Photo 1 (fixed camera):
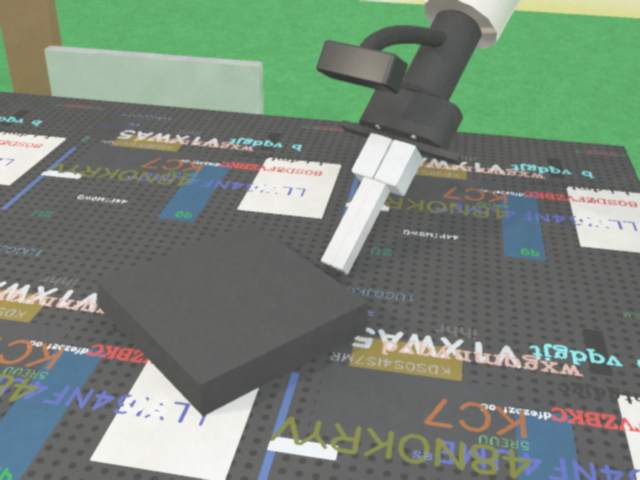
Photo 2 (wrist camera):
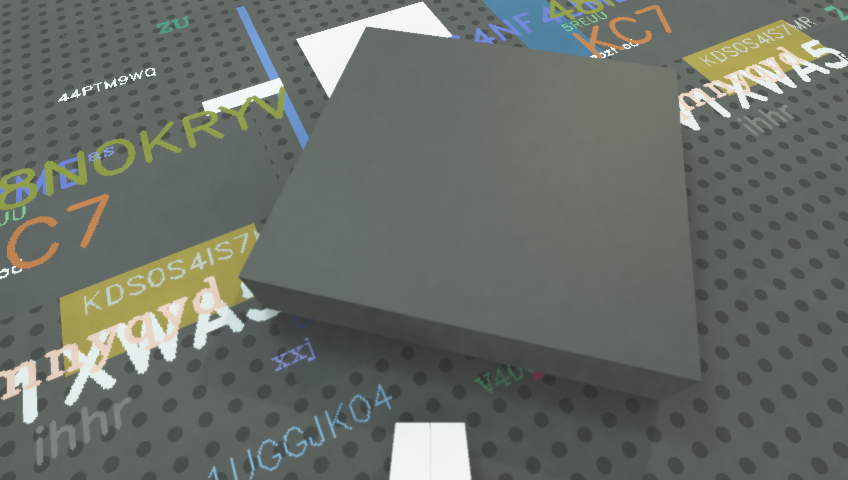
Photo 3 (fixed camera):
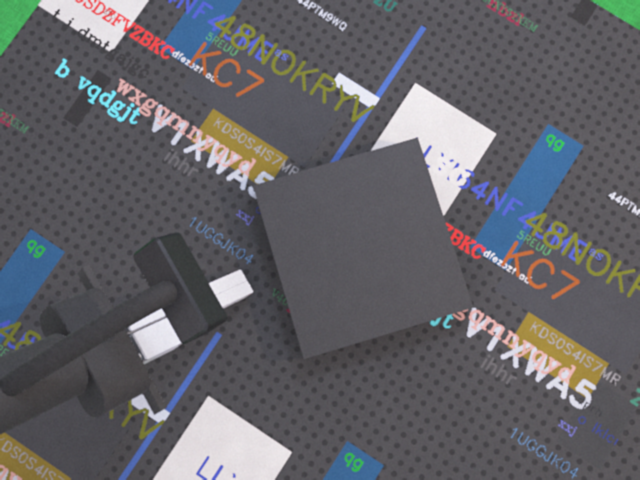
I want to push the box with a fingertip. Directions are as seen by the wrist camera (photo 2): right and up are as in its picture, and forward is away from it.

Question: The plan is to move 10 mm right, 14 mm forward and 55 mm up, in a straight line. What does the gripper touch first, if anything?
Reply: The box

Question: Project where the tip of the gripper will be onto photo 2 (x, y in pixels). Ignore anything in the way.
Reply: [459, 255]

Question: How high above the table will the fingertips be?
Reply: 23 mm
